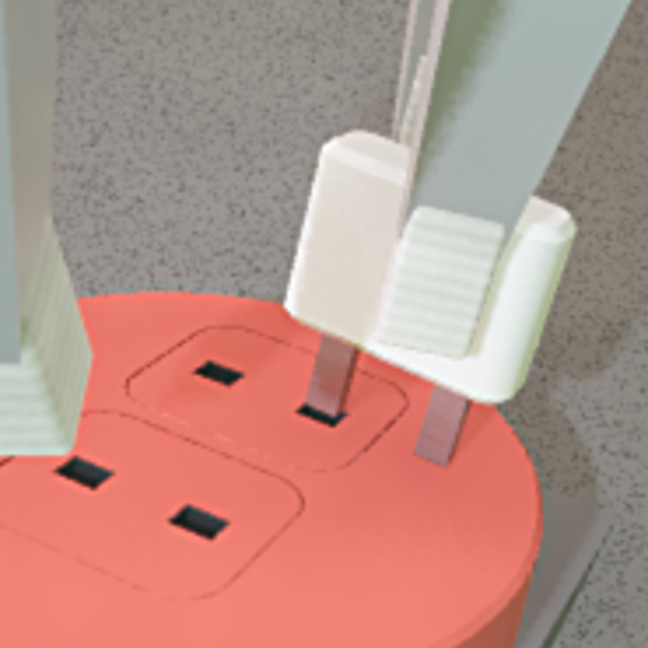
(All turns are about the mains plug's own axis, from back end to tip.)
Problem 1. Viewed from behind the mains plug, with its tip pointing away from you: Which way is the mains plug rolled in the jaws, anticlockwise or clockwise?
clockwise
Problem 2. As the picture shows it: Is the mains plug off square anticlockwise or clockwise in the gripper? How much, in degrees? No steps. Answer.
clockwise, 27.1°
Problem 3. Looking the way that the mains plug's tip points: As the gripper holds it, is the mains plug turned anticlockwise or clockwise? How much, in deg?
clockwise, 27.1°
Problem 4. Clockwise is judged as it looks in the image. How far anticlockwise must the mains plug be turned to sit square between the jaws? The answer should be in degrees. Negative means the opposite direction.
27.1
